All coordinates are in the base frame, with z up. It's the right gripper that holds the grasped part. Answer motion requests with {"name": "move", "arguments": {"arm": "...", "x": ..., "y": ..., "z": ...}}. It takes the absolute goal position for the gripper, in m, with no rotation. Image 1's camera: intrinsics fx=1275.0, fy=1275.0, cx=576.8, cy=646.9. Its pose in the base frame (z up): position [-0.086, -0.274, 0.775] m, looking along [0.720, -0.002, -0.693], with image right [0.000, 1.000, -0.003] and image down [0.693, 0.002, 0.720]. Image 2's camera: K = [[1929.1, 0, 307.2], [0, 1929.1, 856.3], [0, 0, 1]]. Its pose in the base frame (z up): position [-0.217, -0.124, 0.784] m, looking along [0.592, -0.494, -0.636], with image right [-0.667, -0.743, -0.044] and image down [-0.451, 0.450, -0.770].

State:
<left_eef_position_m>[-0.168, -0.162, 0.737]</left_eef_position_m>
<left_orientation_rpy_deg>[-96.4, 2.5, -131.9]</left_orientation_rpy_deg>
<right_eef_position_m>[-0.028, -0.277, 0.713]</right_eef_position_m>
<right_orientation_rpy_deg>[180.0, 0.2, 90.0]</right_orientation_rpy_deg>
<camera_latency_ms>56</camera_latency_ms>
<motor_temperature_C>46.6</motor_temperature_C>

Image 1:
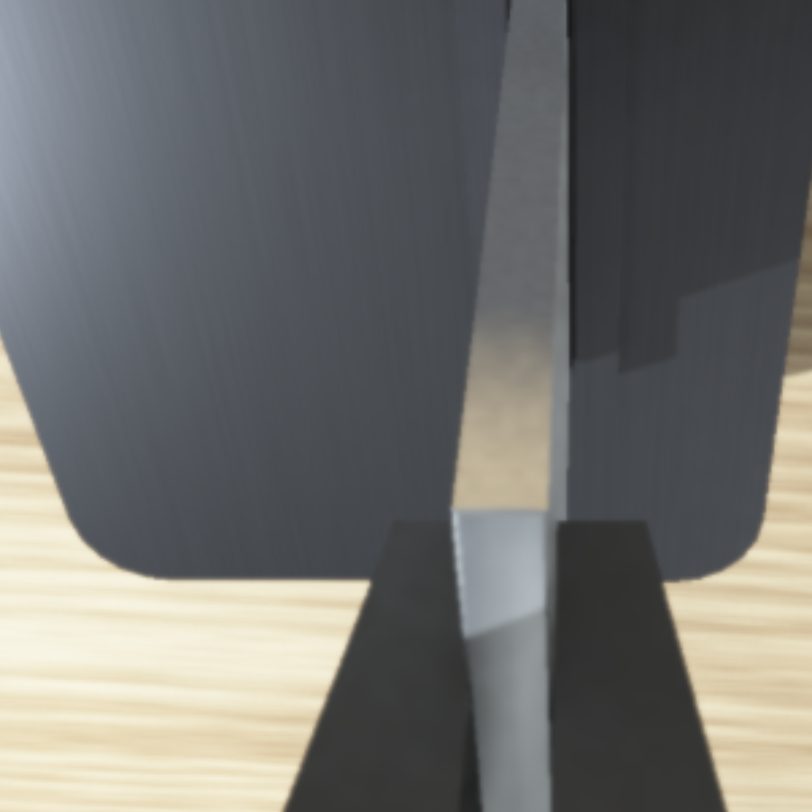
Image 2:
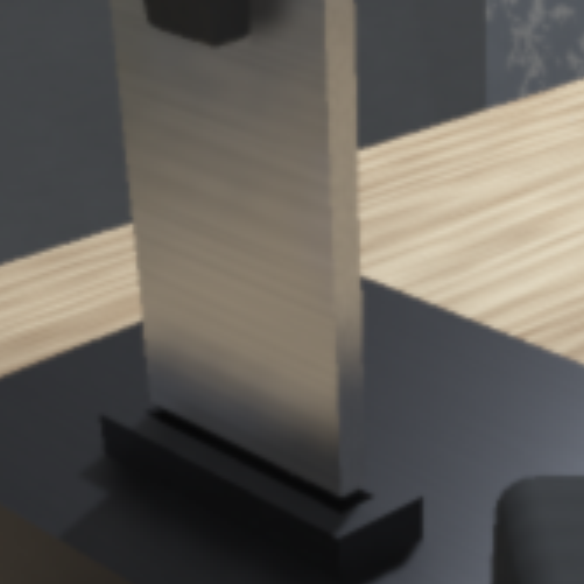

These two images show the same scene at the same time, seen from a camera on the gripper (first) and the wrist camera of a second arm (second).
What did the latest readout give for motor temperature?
46.6 C
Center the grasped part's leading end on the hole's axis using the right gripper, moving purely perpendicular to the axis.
{"name": "move", "arguments": {"arm": "right", "x": -0.028, "y": -0.277, "z": 0.713}}
